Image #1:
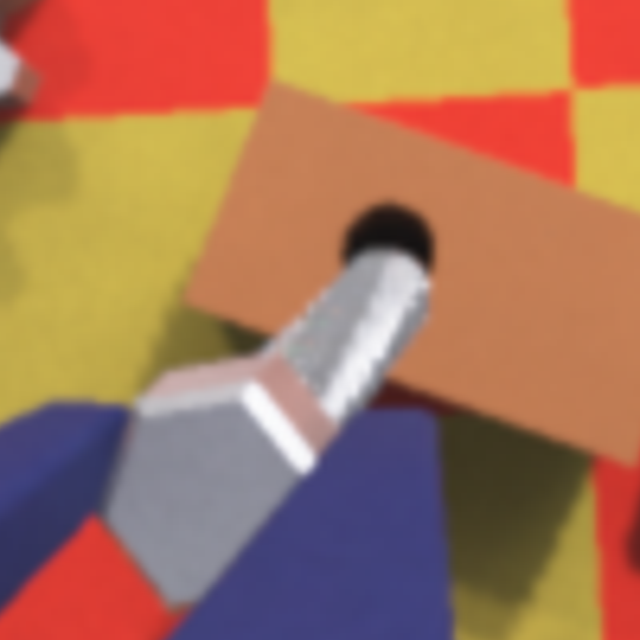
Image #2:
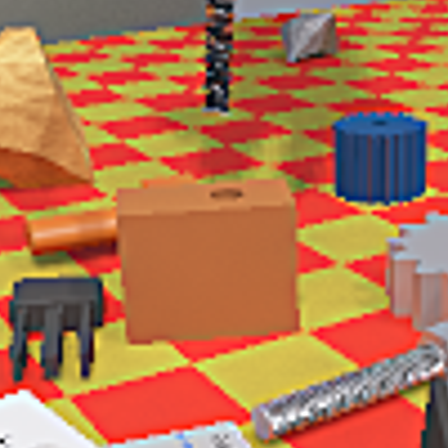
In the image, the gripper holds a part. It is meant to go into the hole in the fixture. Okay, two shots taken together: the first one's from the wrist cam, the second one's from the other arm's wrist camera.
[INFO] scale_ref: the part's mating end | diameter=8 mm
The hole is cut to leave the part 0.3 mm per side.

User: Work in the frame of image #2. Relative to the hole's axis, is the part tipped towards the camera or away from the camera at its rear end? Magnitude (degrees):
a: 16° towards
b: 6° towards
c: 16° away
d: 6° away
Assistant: c

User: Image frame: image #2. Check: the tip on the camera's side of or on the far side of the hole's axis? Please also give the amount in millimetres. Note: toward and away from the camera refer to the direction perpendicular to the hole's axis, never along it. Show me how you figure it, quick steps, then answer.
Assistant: Tip at (216,114), hole at (226,194)
Gap along the axis ≈ 19.5 mm
Pushed straight in, it lands at (220,189)
Its miss has a component of 5.0 px away from the camera
Scale that way ≈ 1.27 px/mm
Offset = 5.0 / 1.27 = 3.9 mm
Answer: far side, 3.9 mm

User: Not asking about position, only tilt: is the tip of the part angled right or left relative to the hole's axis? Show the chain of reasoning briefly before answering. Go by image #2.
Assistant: Tip at (216,114)
20 mm back along its center line: (219,33)
If it were straight, that would be at (213,34)
The difference has a component of 6.0 px right
At about 4.09 px/mm, that's 6.0 / 4.09 = 1.5 mm
Its rear end leans asin(1.5 / 20) = 4° that way, so its tip points left
Answer: left

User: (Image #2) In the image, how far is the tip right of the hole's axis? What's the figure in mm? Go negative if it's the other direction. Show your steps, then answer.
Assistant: Tip at (216,114), hole at (226,194)
Gap along the axis ≈ 19.5 mm
Pushed straight in, it lands at (220,189)
Its miss has a component of 6.4 px left
Scale that way ≈ 4.01 px/mm
Offset = 6.4 / 4.01 = 1.6 mm
Answer: -1.6

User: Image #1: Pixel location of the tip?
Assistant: (384,298)

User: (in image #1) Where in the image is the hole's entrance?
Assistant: (388,251)

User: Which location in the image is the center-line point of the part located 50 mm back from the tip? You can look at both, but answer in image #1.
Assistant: (228,477)

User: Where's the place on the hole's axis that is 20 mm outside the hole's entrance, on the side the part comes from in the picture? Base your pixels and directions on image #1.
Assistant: (387,243)

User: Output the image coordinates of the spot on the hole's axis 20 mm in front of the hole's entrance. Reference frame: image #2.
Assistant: (223,116)

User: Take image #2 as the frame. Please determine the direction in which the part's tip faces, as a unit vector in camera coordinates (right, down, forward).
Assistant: [-0.03, 1.00, -0.01]

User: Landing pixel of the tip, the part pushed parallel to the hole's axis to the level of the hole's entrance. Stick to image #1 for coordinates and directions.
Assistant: (385,301)

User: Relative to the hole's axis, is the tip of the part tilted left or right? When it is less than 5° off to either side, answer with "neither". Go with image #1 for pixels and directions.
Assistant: right
